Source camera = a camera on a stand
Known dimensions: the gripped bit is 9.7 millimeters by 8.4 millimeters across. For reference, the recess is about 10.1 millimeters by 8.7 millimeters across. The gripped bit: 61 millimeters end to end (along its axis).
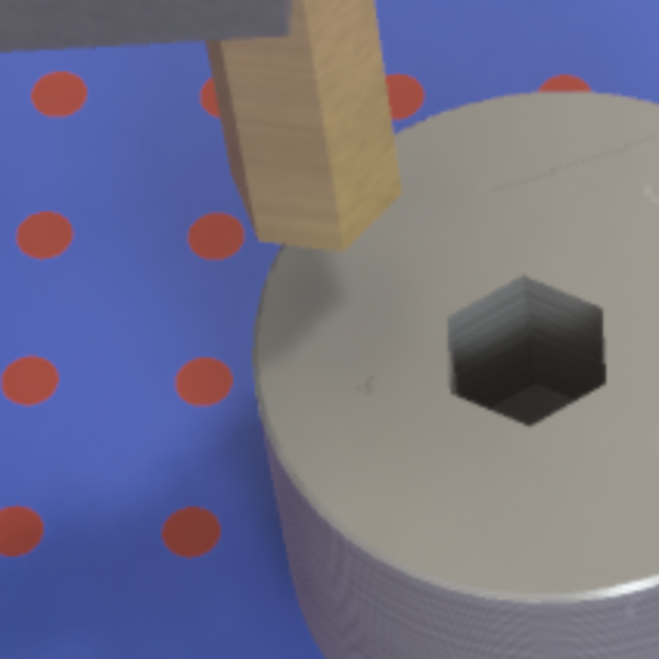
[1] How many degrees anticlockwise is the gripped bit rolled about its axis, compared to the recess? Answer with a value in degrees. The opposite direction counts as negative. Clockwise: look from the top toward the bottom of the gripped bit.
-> 17
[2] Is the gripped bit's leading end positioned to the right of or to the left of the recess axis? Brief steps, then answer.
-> Bottom at (317, 189), recess at (526, 350)
Gap along the axis ≈ 6.5 mm
Pushed straight in, it lands at (328, 253)
Its miss has a component of 182.9 px to the left
Scale that way ≈ 17.85 px/mm
Offset = 182.9 / 17.85 = 10.2 mm
Final answer: Left
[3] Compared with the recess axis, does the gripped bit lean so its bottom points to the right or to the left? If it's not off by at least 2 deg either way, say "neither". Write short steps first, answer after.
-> Bottom at (317, 189)
10 mm back along its center line: (300, 86)
If it were straight, that would be at (300, 86)
The difference has a component of 0.0 px to the left
At about 18.67 px/mm, that's 0.0 / 18.67 = 0.0 mm
Its top leans asin(0.0 / 10) = 0° that way
Final answer: neither
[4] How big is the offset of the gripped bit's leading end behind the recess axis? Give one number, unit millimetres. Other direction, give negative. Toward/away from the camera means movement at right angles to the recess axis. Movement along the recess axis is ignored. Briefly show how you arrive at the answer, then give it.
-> Bottom at (317, 189), recess at (526, 350)
Gap along the axis ≈ 6.5 mm
Pushed straight in, it lands at (328, 253)
Its miss has a component of 122.8 px away from the viewer
Scale that way ≈ 14.94 px/mm
Offset = 122.8 / 14.94 = 8.2 mm
Final answer: 8.2
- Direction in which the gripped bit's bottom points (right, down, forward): [-0.02, 0.50, 0.86]
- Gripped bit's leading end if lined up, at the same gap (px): (519, 288)
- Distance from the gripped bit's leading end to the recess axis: 13.1 mm
